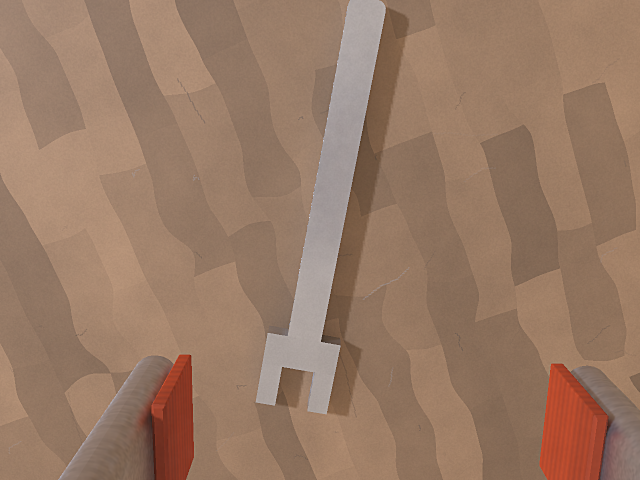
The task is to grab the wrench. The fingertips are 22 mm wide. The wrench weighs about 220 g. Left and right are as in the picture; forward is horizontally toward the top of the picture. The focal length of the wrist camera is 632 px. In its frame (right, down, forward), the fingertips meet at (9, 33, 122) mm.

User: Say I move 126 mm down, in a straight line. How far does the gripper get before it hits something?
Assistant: All the way
